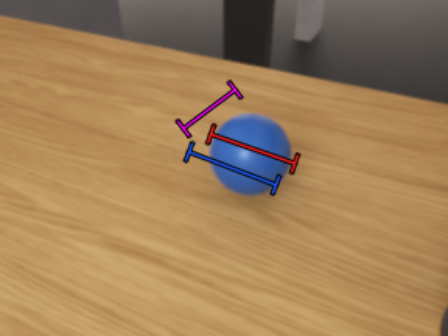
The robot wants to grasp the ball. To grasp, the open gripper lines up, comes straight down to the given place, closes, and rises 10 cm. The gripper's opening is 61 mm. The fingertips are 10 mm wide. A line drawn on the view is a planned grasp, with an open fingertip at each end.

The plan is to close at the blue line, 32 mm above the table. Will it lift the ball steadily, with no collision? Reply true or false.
false
